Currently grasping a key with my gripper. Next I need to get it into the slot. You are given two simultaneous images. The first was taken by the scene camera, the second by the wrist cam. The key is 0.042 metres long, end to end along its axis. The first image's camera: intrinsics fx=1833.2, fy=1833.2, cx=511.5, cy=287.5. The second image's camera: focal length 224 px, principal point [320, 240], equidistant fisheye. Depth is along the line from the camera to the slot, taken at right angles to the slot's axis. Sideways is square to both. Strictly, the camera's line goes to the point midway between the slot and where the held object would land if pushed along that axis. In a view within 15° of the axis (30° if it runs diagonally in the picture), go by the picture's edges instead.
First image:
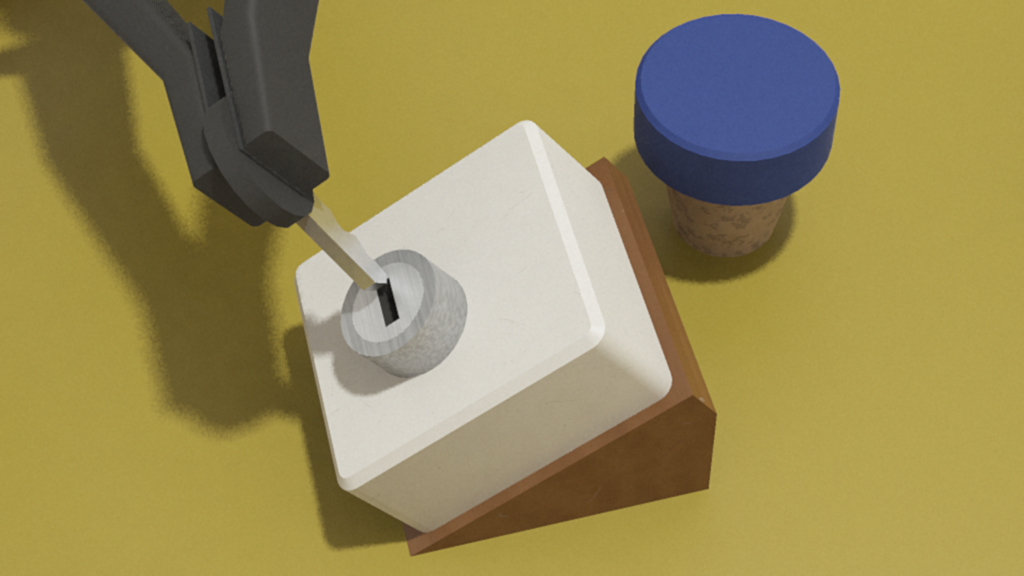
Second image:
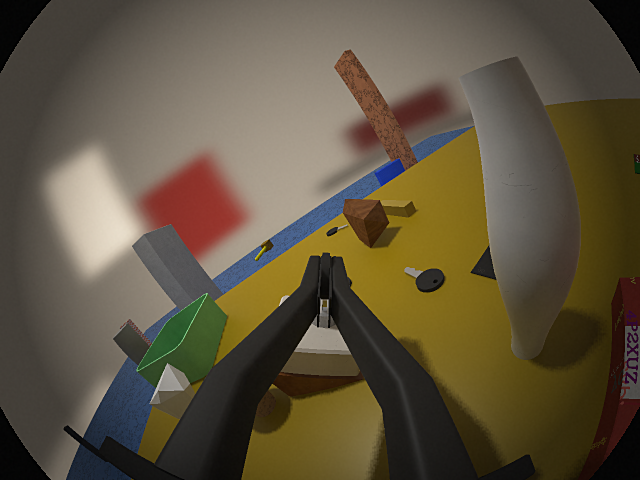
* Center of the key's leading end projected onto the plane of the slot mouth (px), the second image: [324, 310]
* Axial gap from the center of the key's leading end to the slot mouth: 1 mm
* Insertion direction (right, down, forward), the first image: [0.54, 0.41, 0.74]
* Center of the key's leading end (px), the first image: [380, 282]
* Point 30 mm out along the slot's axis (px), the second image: [326, 262]
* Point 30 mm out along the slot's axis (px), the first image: [273, 223]
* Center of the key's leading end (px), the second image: [324, 309]
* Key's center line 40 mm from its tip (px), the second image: [325, 263]
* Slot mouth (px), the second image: [324, 305]
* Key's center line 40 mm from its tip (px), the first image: [221, 122]

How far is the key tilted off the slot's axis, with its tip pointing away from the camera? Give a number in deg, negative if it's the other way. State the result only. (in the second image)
+18

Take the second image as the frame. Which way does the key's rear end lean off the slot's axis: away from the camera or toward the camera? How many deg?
Toward, 18 deg
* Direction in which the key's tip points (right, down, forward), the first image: [0.58, 0.63, 0.52]

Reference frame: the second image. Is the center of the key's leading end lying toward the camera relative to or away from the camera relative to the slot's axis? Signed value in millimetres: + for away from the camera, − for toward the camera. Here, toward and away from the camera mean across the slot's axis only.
-4
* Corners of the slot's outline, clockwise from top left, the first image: [375, 286], [389, 277], [399, 318], [385, 327]
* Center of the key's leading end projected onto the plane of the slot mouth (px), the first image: [382, 284]

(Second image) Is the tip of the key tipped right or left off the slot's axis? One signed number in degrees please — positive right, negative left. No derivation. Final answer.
0
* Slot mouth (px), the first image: [387, 302]

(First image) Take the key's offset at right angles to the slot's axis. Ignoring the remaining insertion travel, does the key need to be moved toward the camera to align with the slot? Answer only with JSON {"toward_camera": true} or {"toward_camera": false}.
{"toward_camera": true}

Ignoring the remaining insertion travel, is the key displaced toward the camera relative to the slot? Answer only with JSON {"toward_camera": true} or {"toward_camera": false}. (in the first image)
{"toward_camera": false}
